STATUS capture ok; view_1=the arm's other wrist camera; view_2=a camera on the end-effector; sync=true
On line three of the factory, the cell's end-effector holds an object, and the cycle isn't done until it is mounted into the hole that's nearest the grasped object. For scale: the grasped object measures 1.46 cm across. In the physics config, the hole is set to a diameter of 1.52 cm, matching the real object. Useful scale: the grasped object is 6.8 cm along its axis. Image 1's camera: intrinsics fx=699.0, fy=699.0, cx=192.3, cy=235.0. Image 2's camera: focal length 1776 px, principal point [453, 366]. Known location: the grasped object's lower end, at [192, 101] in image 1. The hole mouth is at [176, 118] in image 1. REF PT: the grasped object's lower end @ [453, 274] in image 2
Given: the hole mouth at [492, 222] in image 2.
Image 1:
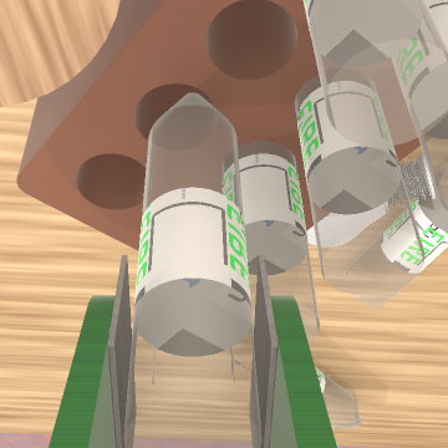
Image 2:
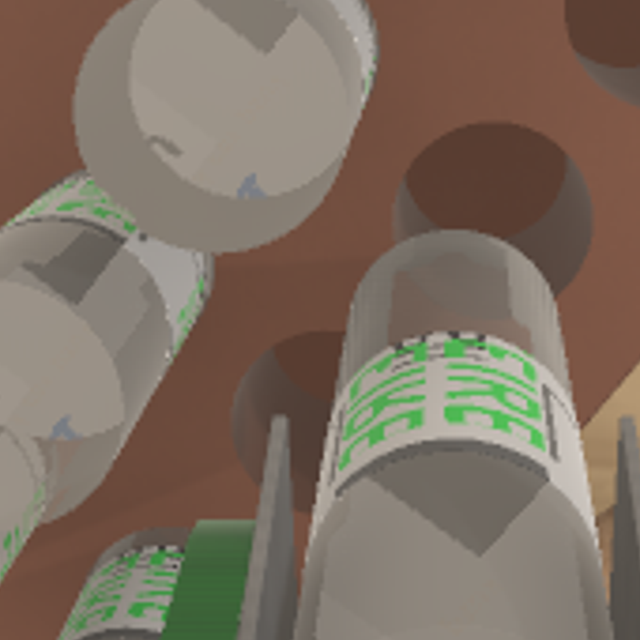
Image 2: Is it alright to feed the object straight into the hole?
Not yet. Tilt the object's tail end 5.0 deg toward the top of the picture, pivoting on its tip. Move the object 3.0 mm to the right and 4.0 mm toward the top of the picture. Then push it straight in.
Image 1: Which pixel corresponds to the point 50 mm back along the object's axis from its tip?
[192, 312]
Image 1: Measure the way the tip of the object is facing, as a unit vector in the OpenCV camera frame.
[0.00, -0.67, 0.74]
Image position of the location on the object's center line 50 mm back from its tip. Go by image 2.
[453, 577]
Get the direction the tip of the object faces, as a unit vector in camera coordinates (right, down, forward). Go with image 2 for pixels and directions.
[0.00, -0.35, 0.94]
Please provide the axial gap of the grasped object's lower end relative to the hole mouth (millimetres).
0.3 mm
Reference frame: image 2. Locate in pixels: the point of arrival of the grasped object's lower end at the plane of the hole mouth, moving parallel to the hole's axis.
[453, 273]
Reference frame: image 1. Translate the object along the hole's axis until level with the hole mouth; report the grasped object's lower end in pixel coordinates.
[192, 100]
